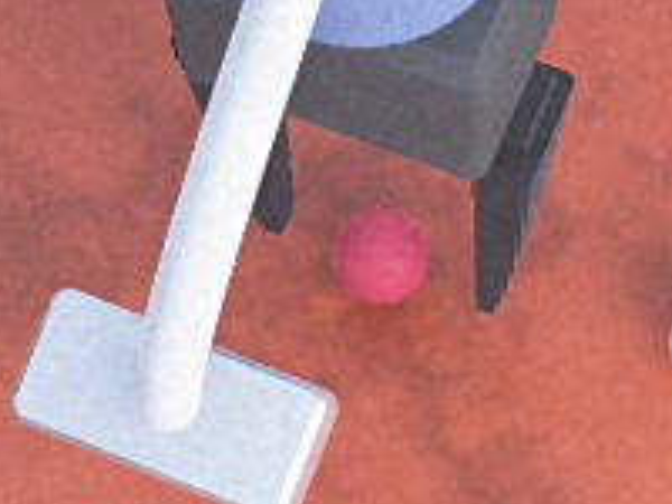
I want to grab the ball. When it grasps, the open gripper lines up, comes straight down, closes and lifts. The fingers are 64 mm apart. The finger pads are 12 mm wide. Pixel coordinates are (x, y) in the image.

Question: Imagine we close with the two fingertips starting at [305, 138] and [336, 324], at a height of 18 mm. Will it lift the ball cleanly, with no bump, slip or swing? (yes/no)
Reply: no
